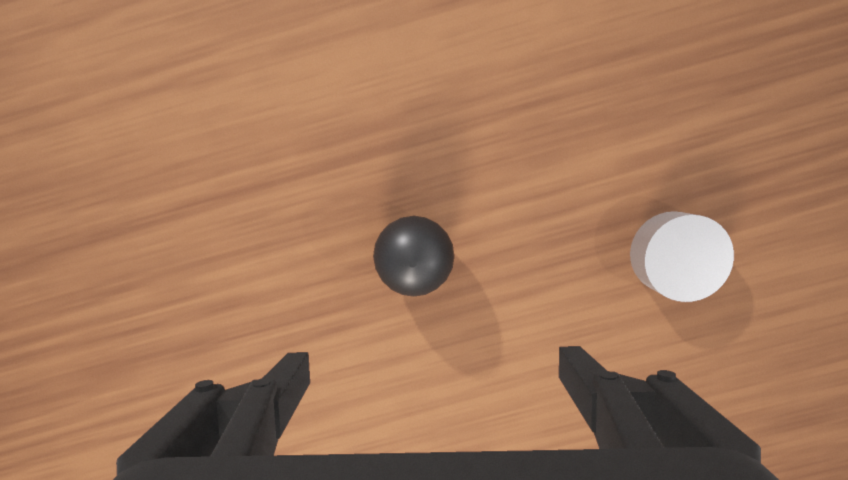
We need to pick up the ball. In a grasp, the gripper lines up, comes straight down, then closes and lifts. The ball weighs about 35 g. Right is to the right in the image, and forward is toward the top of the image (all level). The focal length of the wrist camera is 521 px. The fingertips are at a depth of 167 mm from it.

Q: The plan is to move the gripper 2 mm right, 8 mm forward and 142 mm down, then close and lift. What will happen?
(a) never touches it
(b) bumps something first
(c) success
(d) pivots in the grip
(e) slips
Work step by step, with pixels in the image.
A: Open fingertips: [366, 261] and [502, 258]
Their height above the table: 30 mm
Way in: clear.
The fingers overlap it by 19 mm from their tips.
Width at the pads: 46 mm
Once gripped, the pads press on it about 10° from head-on.
Weight: about 35 g
Center of mass: [413, 255], 2 mm horizontally from the middle of where it's gripped
The pads can hold that.
Answer: c
